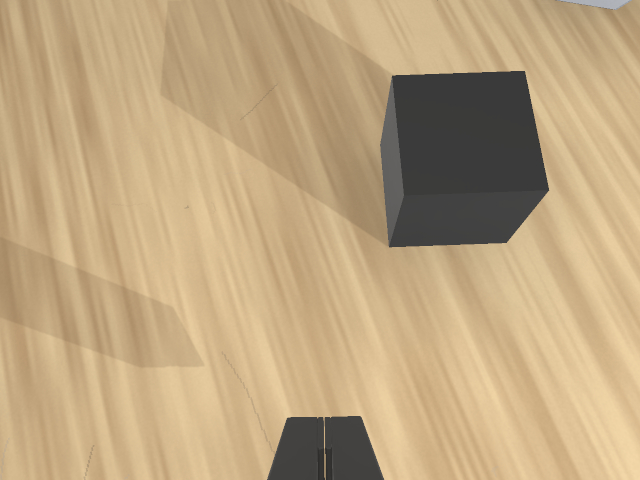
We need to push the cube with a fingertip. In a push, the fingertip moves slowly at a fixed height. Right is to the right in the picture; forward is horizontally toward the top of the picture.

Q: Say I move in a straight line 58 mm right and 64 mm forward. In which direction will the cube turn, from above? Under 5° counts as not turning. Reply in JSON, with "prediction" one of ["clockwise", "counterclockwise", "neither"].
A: {"prediction": "counterclockwise"}
